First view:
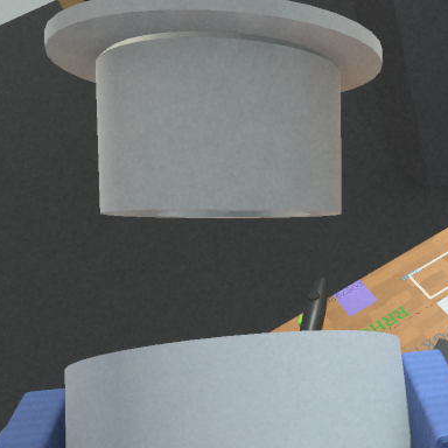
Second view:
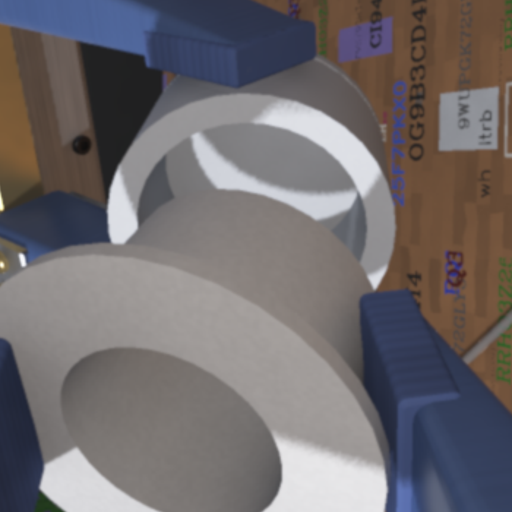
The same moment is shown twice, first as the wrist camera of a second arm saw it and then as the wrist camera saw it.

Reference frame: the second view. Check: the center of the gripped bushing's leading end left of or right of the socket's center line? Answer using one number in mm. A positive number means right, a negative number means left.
1.6
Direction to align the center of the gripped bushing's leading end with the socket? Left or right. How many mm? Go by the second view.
1.6 mm left
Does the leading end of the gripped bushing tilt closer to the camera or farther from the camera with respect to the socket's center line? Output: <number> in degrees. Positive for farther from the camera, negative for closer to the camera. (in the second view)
-8
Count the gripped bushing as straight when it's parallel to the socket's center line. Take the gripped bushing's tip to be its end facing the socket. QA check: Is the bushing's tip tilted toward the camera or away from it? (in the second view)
The tip is tilted 8° toward the camera.
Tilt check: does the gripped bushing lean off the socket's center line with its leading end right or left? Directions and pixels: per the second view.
right
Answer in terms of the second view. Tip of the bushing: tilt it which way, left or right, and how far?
15° to the left
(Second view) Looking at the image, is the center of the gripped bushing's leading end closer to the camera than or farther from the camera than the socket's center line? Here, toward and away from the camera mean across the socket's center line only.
closer
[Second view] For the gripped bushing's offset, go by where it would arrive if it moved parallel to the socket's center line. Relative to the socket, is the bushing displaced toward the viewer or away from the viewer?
Toward the viewer
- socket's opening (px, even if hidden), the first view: (240, 358)
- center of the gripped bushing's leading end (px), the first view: (225, 214)
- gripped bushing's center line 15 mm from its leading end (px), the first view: (223, 109)
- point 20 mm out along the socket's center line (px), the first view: (229, 218)
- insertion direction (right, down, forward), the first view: [0.11, 0.97, -0.22]
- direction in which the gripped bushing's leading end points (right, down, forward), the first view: [0.01, 1.00, 0.06]
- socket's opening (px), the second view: (252, 230)
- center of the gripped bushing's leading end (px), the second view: (251, 306)
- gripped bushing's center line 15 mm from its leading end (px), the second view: (201, 388)
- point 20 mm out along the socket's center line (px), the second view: (238, 305)
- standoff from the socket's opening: 21.3 mm
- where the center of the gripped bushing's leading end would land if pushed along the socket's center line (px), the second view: (264, 226)
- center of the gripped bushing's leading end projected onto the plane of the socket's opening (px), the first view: (235, 359)
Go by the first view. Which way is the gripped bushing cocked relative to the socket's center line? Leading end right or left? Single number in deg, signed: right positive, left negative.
-3
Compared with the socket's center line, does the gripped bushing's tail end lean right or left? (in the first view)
right
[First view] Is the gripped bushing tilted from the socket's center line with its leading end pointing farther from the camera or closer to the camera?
farther
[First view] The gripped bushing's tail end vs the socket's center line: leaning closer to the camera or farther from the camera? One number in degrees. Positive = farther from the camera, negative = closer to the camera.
-17
